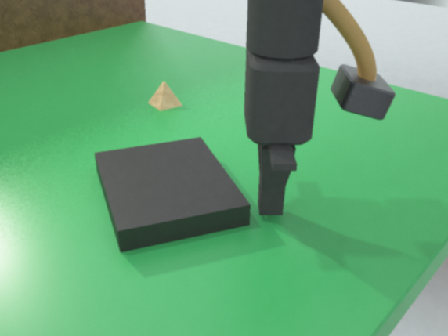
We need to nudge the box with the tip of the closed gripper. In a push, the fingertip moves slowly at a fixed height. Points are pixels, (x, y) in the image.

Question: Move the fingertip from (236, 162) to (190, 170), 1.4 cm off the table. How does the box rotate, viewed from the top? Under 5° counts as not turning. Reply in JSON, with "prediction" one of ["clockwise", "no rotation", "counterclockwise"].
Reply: {"prediction": "counterclockwise"}
